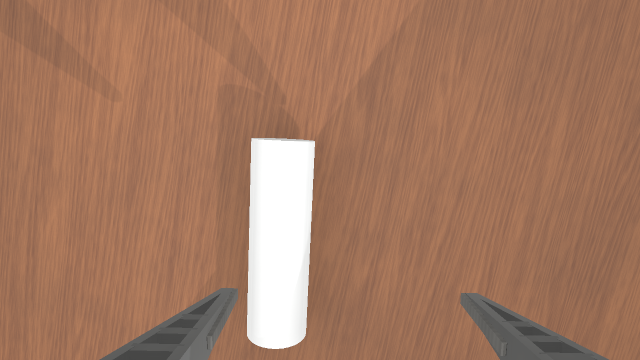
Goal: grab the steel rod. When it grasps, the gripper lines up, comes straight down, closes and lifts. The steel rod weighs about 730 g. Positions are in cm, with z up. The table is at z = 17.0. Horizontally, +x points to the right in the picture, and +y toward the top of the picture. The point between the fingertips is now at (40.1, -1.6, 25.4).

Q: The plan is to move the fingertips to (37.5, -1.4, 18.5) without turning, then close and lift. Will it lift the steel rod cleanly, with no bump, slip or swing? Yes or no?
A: Yes

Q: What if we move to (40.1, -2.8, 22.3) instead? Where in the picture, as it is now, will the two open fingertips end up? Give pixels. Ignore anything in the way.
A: (254, 287) and (434, 291)

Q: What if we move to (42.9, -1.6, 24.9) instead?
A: (313, 287) and (528, 292)

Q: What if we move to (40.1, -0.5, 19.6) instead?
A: (263, 223) and (420, 226)

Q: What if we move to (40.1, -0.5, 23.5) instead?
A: (246, 245) and (442, 249)
